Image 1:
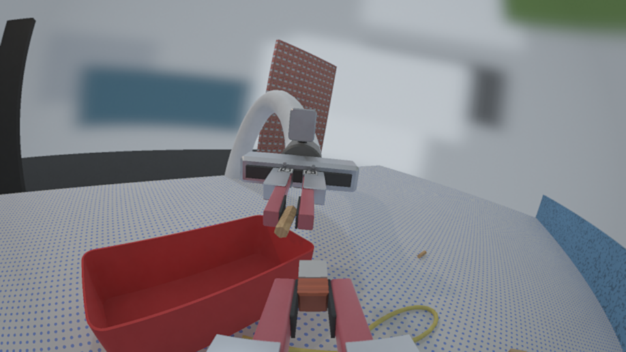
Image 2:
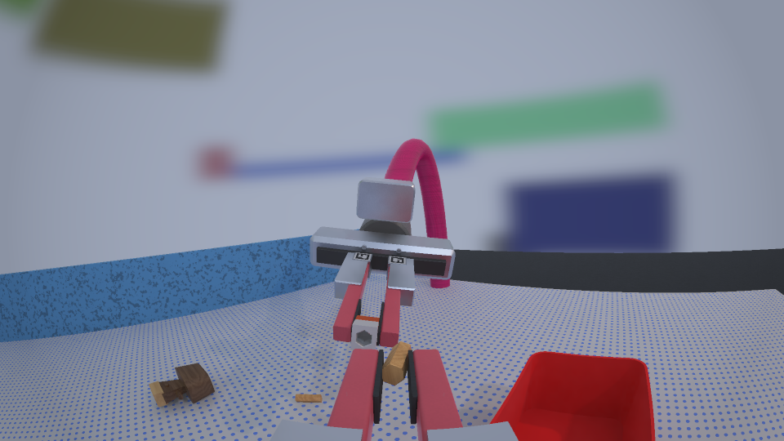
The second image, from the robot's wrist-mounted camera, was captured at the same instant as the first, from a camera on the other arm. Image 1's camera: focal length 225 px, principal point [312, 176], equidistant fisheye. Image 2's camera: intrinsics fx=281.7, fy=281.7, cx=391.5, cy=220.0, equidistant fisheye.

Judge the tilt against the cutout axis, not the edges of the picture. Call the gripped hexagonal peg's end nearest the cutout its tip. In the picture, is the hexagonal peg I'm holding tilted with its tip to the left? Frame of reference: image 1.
Yes
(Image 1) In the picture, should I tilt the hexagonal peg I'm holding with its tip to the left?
No
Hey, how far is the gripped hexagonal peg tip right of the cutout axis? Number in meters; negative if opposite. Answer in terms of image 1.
-0.0216
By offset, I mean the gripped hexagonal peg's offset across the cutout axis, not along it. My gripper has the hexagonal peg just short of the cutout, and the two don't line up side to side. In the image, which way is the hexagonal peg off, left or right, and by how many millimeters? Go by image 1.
Left, 21.6 mm
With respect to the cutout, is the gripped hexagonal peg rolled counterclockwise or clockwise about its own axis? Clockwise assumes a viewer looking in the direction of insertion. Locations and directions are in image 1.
Counterclockwise
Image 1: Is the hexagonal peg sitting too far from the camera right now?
No
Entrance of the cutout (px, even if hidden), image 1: [312, 270]
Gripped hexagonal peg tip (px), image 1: [280, 232]
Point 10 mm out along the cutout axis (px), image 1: [312, 258]
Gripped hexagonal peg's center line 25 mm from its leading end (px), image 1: [290, 213]
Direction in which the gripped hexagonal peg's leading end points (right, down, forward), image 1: [-0.17, 0.37, -0.91]
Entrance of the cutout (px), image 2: [363, 338]
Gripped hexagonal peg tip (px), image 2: [402, 350]
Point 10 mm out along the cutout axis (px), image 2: [361, 344]
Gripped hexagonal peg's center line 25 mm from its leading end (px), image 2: [394, 370]
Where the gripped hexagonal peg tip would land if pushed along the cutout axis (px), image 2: [401, 333]
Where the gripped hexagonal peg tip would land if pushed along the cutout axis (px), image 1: [274, 262]
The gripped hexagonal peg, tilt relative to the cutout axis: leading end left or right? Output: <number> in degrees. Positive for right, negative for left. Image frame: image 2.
10
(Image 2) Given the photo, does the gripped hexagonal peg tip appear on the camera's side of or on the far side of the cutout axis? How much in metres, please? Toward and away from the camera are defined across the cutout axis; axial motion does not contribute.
Camera's side, 0.0066 m
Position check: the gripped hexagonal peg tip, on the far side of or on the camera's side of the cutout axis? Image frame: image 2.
Camera's side
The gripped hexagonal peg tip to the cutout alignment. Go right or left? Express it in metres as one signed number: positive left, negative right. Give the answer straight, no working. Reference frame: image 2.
0.0209
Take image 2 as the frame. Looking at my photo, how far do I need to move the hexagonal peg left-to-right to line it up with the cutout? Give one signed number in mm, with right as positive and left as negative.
-20.9 mm
